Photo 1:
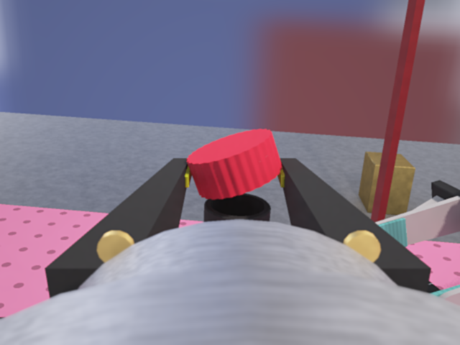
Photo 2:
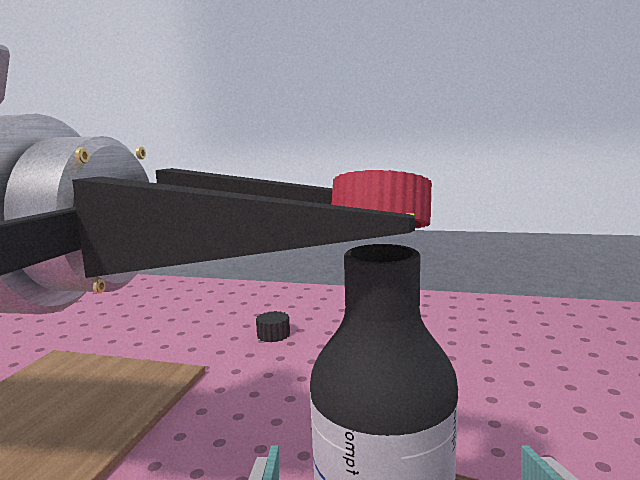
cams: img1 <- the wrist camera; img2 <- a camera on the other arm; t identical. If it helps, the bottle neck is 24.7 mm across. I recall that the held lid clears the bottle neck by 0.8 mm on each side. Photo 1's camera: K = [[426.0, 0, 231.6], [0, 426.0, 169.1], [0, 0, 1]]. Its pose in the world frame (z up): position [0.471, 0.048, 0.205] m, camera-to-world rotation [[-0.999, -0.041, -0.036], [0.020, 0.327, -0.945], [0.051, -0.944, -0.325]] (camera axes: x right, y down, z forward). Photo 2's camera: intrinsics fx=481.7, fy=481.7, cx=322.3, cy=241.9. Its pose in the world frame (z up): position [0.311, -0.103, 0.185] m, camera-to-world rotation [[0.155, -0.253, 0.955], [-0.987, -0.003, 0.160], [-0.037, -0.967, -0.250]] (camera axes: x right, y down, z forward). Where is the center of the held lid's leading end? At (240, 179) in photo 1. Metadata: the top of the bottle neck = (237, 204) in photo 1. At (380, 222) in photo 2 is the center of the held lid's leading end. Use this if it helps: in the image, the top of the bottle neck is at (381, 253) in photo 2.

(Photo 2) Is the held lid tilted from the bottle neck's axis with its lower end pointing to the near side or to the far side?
near side

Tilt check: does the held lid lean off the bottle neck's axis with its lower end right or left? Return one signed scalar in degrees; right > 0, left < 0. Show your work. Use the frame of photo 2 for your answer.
Lower end at (380, 222)
10 mm back along its center line: (381, 192)
If it were straight, that would be at (379, 191)
The difference has a component of 1.6 px right
At about 3.16 px/mm, that's 1.6 / 3.16 = 0.5 mm
Its top leans asin(0.5 / 10) = 3° that way, so its lower end points left
=> -3

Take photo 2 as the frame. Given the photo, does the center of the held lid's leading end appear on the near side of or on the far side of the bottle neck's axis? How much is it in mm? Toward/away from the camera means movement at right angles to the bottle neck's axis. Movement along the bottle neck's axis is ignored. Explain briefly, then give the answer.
Photo 2: lower end at (380, 222), bottle neck at (381, 253)
Photo 1: lower end at (240, 179), bottle neck at (237, 204)
Let g be the gap along the axis, d the offset away from photo 2's camera, and s the offset to the right in photo 2
s ≈ -0.5 mm
In photo 2 it looks 9.7 mm out along the axis: 0.96 g + 0.27 d = 9.7
In photo 1 it looks 0.4 mm across the axis (right is positive): -1.0 d - 0.1 s = 0.4
Solving: g = 10.2 mm, d = -0.4 mm
=> near side, 0.4 mm
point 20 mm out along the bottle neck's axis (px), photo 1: (240, 152)
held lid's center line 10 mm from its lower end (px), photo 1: (231, 153)
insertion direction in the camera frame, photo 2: [0.04, 0.97, 0.25]
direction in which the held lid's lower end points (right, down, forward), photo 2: [-0.06, 0.99, -0.10]
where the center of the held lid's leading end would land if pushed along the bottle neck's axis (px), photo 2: (380, 253)
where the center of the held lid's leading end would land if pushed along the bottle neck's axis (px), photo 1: (238, 205)
